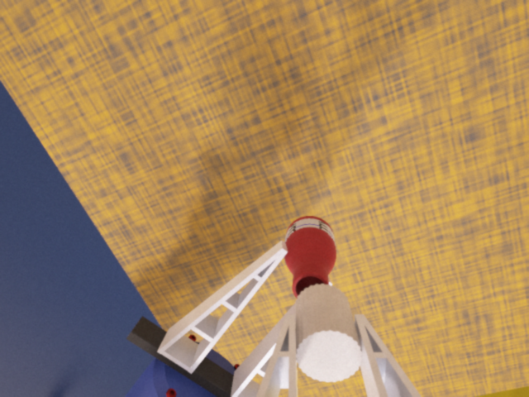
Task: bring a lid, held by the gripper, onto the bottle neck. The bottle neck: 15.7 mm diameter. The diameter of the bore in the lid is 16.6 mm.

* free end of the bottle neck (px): [310, 289]
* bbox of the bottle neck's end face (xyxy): [292, 273, 329, 304]
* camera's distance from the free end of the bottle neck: 14.1 cm
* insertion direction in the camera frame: [0.12, -0.34, 0.93]
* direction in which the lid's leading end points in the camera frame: [0.08, -0.33, 0.94]
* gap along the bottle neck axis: 6 mm
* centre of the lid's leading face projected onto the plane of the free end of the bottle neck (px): [321, 297]
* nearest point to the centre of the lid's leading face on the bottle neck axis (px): [310, 297]

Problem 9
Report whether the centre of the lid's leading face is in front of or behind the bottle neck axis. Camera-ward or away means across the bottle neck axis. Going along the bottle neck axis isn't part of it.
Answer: behind

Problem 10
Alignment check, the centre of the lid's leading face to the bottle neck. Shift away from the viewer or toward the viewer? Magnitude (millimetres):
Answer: 4 mm toward
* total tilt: 3 deg
